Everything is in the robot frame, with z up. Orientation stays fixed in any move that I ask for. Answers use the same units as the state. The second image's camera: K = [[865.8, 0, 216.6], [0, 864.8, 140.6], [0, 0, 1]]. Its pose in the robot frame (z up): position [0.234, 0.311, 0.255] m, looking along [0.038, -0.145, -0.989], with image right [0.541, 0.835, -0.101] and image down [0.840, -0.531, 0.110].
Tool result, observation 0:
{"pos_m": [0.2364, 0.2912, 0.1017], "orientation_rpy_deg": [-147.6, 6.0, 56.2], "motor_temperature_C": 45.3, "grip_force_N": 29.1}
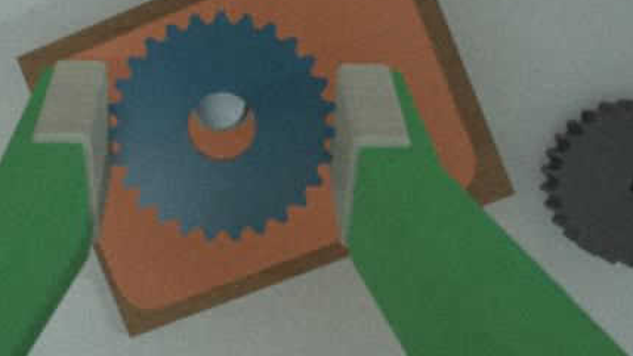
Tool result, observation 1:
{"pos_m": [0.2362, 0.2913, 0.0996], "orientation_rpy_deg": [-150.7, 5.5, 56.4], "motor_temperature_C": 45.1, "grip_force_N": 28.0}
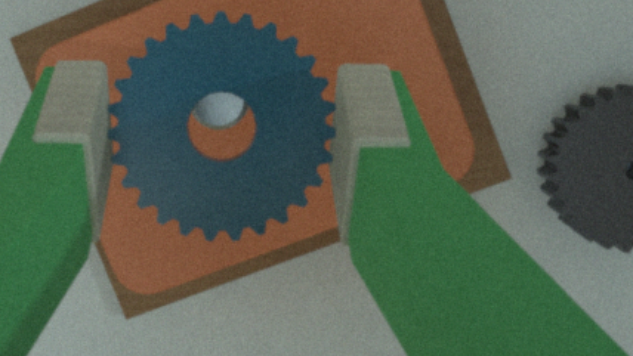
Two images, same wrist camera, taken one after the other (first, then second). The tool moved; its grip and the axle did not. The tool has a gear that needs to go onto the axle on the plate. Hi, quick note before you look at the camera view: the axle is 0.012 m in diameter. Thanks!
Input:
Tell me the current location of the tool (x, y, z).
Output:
[0.2362, 0.2913, 0.0996]
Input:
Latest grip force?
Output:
28.0 N
